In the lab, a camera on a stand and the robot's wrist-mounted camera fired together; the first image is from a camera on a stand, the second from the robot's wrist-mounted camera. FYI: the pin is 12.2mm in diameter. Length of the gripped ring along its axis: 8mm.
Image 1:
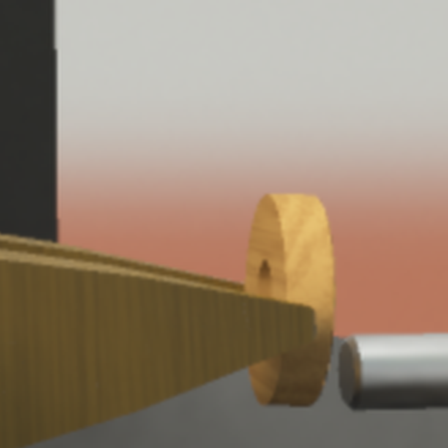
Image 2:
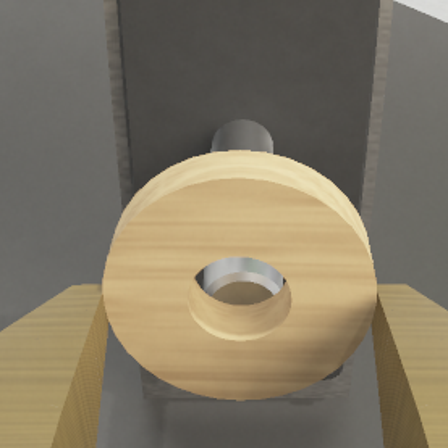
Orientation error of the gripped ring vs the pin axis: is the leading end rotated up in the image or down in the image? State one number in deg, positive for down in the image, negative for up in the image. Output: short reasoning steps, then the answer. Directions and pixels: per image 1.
Leading end at [310, 300]
10 mm back along its center line: [249, 299]
If it were straight, that would be at [249, 301]
The difference has a component of 2.2 px up in the image
At about 6.23 px/mm, that's 2.2 / 6.23 = 0.4 mm
Its rear end leans asin(0.4 / 10) = 2° that way, so its leading end points down in the image
Answer: 2

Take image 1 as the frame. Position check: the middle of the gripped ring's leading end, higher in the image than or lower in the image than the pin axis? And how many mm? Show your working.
Leading end at [310, 300], pin at [346, 373]
Gap along the axis ≈ 5.7 mm
Pushed straight on, it lands at [345, 300]
Its miss has a component of 73.0 px up in the image
Scale that way ≈ 6.2 px/mm
Offset = 73.0 / 6.2 = 11.8 mm
Answer: 11.8 mm higher
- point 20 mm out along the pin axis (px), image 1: [224, 375]
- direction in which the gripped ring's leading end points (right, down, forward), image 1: [1.00, 0.02, 0.07]
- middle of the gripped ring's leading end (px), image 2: [240, 266]
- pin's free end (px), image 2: [243, 309]
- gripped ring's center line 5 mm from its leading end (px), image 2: [239, 288]
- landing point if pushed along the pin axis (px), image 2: [240, 242]
